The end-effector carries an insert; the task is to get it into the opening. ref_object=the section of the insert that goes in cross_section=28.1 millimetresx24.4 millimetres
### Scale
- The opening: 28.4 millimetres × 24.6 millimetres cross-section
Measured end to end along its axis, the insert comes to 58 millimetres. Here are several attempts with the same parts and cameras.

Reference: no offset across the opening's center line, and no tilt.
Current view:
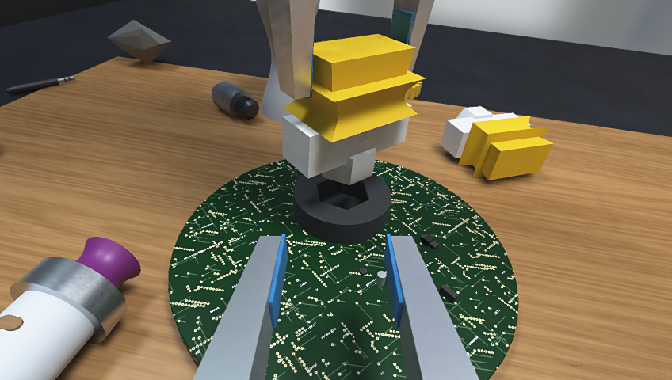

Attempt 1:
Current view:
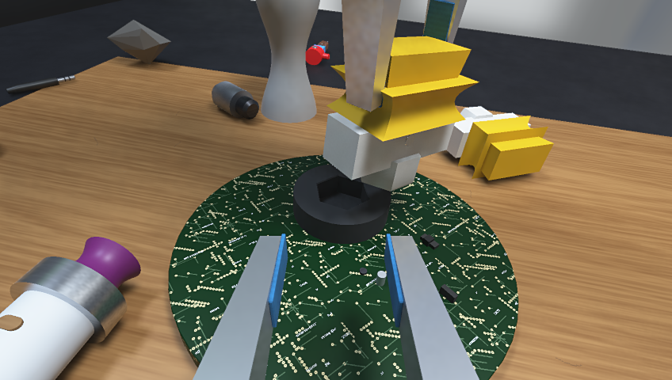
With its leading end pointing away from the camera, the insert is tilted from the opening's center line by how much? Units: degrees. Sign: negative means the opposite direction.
-3.4
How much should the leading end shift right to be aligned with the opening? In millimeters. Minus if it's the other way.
-18.6
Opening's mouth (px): (342, 191)
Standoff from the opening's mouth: 17.7 mm

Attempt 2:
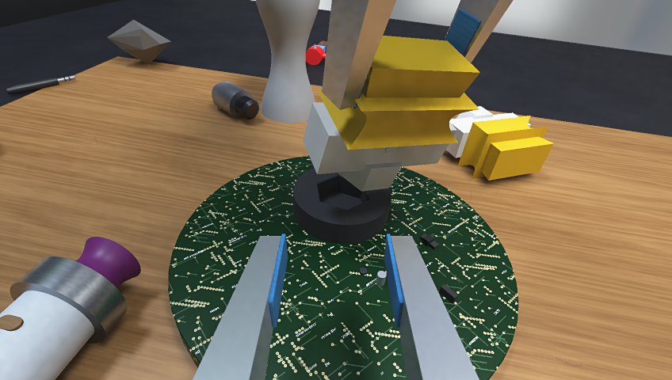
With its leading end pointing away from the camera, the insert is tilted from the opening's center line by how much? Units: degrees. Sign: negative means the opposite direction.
8.1
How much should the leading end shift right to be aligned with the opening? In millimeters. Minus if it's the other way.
-9.5
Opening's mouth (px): (342, 191)
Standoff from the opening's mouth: 20.0 mm

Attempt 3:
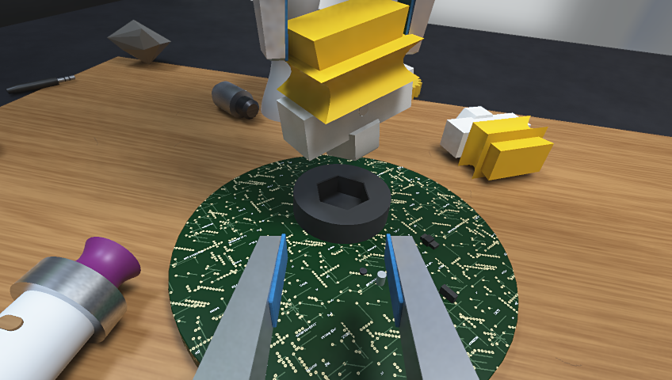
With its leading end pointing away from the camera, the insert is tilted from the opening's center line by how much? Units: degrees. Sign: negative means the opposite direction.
7.9
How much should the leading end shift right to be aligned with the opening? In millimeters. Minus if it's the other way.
-1.3
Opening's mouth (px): (342, 191)
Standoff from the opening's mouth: 26.7 mm

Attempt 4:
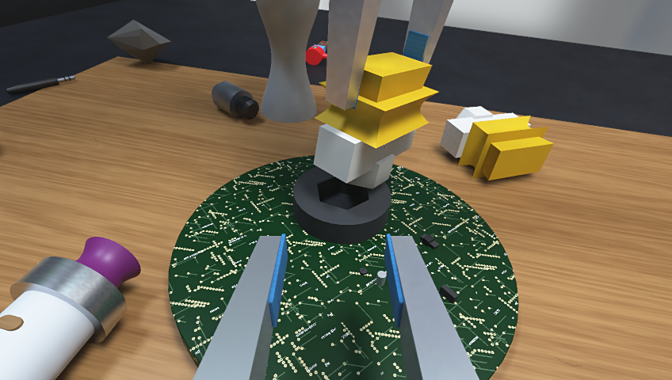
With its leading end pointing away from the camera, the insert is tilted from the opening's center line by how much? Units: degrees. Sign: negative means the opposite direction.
-4.3
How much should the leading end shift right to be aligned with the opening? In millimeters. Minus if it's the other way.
-8.8
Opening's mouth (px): (342, 191)
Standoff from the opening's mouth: 5.2 mm

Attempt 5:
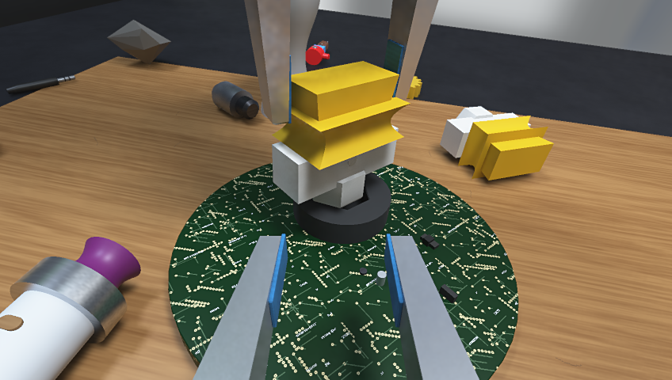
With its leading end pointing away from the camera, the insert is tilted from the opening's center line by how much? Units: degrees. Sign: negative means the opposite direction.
-1.8
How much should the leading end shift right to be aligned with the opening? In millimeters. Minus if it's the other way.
3.6
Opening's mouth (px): (342, 191)
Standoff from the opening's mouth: 3.1 mm

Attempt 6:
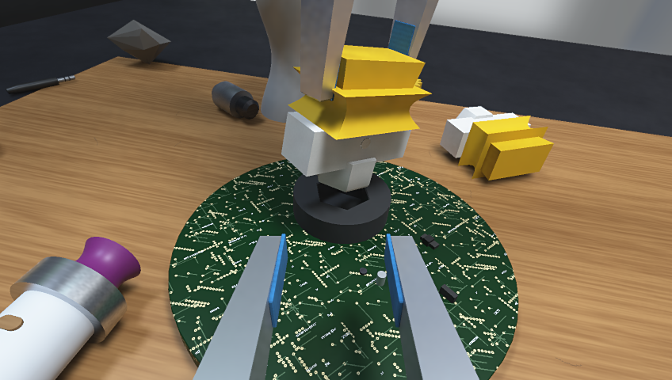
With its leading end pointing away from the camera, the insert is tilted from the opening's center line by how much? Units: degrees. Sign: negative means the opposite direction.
-6.5
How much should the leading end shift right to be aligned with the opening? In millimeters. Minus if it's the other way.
1.4
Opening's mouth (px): (342, 191)
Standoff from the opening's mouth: 12.2 mm

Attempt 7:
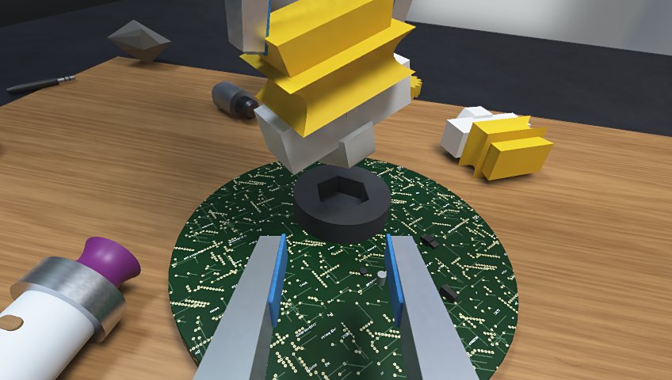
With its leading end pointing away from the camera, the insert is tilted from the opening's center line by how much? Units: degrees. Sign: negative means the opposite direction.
11.7
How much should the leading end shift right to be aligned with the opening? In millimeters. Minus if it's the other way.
1.0
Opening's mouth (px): (342, 191)
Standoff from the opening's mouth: 33.1 mm
